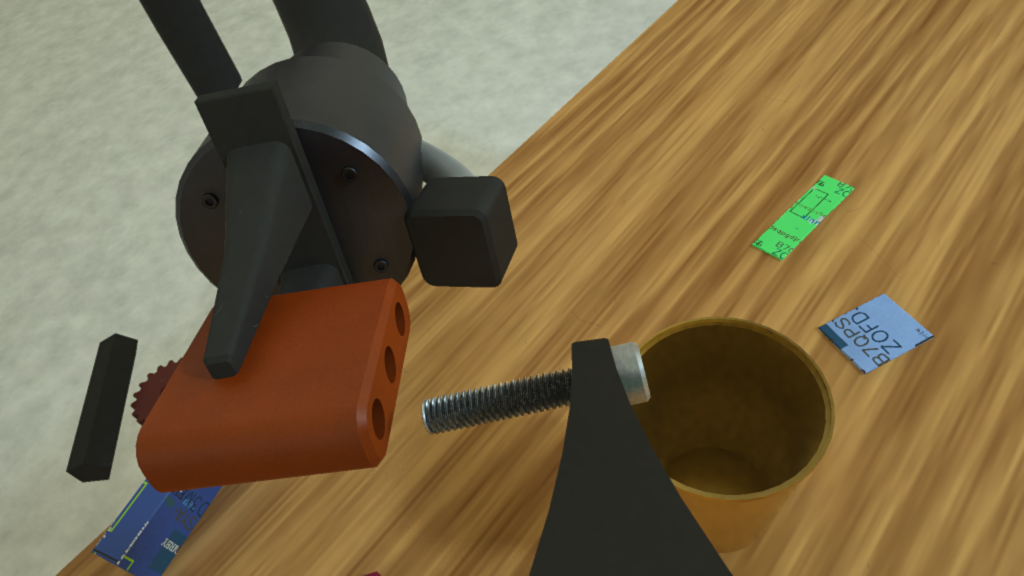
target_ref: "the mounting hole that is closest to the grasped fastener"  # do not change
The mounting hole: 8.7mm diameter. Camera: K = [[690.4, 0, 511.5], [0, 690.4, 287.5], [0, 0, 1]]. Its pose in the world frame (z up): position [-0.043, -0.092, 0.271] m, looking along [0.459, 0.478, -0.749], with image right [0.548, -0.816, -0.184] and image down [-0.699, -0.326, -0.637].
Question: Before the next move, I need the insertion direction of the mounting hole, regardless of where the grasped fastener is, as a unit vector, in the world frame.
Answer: [-0.59, 0.80, 0.02]

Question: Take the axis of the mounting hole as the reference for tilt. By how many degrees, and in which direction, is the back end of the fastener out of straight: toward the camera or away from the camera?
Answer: 5°, toward the camera

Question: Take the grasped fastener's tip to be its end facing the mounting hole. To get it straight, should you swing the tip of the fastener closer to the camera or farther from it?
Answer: closer

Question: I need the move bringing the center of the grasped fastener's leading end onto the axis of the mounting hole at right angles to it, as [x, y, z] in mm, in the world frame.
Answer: [-0.6, -0.5, 3.0]

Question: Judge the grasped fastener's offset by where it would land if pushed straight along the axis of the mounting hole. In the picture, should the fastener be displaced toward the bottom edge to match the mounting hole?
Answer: No

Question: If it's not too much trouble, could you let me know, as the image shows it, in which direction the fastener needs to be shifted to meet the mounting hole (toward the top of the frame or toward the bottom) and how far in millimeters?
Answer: Toward the top of the frame, 0.9 mm

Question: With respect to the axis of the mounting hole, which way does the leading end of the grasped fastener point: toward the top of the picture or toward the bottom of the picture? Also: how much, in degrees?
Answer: Down, 5°

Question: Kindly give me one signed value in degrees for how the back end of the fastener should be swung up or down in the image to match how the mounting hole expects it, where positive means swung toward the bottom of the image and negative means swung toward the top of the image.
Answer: +5°

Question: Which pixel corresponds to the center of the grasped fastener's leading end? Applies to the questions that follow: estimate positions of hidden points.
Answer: [427, 417]

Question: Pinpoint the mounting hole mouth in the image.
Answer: [378, 419]

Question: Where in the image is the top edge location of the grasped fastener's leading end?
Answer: [424, 399]

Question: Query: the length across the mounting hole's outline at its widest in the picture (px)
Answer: 42 px

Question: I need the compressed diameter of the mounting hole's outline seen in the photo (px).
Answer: 13 px

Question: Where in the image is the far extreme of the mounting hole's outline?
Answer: [384, 418]

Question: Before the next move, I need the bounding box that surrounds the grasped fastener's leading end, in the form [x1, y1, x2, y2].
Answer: [421, 399, 433, 435]

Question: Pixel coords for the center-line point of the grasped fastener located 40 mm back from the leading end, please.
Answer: [611, 377]

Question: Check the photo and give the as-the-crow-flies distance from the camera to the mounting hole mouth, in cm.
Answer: 15.1 cm

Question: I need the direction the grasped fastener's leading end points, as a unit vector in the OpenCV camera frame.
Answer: [-0.96, 0.23, 0.16]

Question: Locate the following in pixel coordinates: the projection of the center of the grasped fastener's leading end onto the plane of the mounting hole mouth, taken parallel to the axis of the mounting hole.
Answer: [383, 422]

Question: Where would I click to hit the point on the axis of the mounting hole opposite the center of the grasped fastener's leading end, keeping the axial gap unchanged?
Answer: [423, 413]
